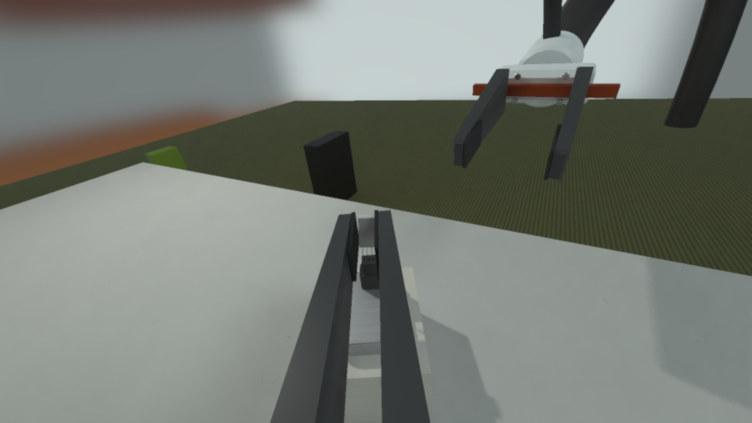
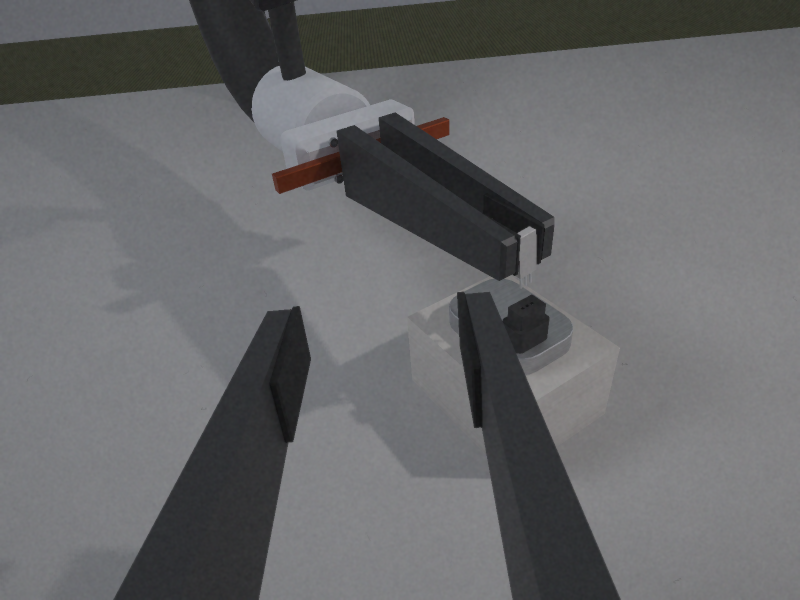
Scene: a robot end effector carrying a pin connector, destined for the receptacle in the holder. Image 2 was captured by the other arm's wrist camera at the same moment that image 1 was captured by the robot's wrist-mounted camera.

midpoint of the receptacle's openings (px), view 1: (372, 259)
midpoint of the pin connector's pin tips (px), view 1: (367, 254)
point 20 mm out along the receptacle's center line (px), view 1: (369, 230)
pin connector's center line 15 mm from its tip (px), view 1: (366, 232)
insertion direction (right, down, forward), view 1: [0.10, 0.86, 0.50]
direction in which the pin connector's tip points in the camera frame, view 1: [0.00, 0.85, 0.52]
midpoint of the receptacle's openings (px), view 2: (527, 305)
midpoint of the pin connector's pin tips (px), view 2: (525, 285)
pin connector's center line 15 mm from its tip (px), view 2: (524, 255)
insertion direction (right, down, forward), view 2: [0.07, 0.78, 0.62]
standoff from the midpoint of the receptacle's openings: 6.8 mm
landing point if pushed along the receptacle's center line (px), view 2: (524, 298)
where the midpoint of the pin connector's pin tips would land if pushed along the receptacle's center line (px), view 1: (368, 264)
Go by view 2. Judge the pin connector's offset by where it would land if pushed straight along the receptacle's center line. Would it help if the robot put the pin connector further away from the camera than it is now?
No
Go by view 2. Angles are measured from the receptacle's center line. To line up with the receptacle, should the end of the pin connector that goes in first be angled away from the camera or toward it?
toward
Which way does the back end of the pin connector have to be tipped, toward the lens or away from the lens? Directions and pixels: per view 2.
Away from the lens
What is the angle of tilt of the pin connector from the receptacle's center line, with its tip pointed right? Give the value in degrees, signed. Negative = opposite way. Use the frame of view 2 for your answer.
5
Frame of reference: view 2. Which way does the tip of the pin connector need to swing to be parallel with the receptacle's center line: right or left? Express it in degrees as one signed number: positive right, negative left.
-5
